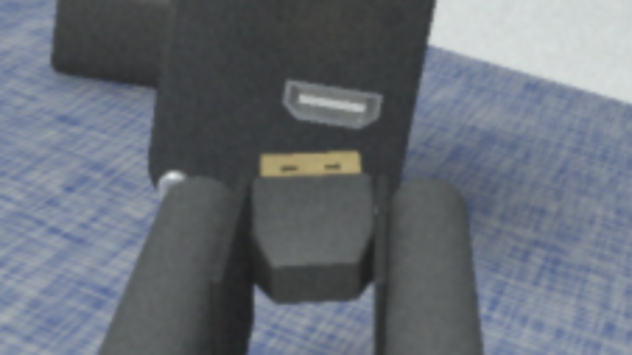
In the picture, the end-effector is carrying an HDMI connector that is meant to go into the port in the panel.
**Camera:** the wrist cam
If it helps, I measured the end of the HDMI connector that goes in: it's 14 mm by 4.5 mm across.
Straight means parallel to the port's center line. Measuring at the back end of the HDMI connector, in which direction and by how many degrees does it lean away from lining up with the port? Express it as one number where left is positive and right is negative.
-5°
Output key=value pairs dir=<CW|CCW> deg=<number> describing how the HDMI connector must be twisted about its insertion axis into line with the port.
dir=CW deg=10
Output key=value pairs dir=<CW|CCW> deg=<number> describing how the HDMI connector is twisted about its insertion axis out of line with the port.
dir=CCW deg=10
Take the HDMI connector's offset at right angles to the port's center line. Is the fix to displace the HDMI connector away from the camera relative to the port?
Yes
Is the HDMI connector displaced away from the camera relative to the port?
No
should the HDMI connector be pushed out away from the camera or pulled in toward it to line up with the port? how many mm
pushed out away from the camera, 1 mm
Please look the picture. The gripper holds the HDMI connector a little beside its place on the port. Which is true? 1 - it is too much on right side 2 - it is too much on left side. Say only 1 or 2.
2
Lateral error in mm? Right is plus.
-2 mm
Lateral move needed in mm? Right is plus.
2 mm
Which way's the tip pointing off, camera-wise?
Toward the camera.
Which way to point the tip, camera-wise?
Away from the camera.
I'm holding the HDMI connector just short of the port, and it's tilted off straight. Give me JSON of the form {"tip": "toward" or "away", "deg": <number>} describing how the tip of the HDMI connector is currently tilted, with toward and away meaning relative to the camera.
{"tip": "toward", "deg": 2}
